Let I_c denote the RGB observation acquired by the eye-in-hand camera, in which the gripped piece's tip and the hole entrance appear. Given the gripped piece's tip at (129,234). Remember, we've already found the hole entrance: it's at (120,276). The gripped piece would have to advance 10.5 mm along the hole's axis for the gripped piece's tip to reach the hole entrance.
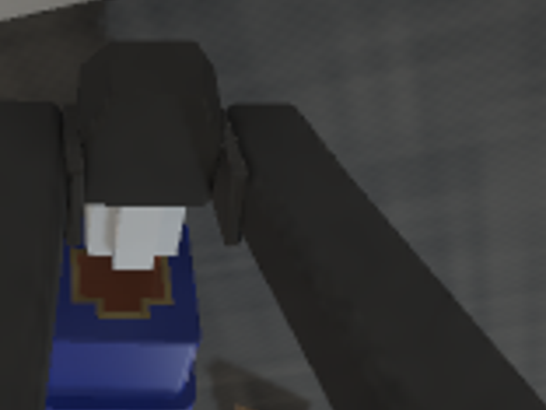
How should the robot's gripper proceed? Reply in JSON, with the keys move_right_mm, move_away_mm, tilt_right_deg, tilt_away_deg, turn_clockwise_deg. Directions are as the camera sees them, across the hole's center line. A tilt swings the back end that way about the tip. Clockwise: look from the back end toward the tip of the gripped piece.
{"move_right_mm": 0.0, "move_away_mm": 0.1, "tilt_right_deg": 2, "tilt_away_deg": 1, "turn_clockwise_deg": 0}

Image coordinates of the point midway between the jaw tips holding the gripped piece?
(140,137)

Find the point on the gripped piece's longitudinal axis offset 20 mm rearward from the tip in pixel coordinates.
(144,141)

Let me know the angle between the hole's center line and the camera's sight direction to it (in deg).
33

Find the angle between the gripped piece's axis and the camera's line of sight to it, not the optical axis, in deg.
34

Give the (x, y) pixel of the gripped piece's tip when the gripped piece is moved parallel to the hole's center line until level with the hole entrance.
(120,277)

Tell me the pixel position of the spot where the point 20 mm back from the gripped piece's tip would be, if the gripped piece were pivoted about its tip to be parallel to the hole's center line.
(150,141)

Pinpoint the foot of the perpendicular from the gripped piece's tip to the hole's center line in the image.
(130,234)
